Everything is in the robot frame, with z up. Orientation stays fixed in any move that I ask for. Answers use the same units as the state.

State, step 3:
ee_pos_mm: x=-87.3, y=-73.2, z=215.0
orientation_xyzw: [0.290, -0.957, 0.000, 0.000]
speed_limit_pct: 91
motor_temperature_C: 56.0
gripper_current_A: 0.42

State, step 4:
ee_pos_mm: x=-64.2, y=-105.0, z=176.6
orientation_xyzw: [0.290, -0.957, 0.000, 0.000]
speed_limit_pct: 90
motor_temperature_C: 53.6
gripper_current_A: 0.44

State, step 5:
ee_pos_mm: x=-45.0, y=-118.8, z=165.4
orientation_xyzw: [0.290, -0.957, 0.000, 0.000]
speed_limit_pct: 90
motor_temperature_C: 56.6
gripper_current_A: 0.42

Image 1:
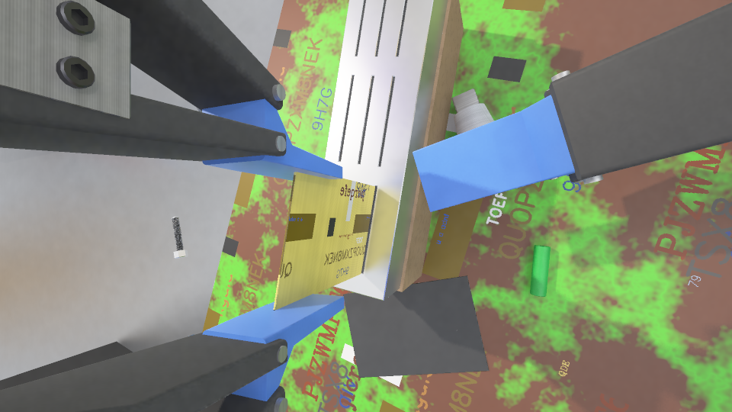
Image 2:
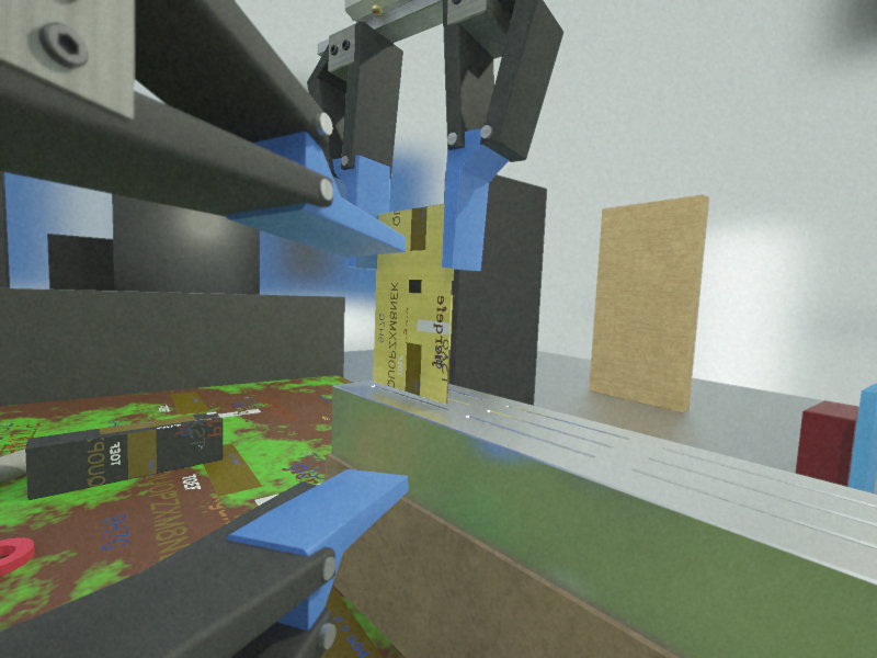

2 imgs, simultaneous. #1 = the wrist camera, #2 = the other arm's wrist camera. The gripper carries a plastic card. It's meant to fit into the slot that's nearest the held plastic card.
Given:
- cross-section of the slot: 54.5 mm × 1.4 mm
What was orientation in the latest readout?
[0.290, -0.957, 0.000, 0.000]
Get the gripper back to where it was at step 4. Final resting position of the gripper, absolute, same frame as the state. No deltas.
x=-64.2, y=-105.0, z=176.6
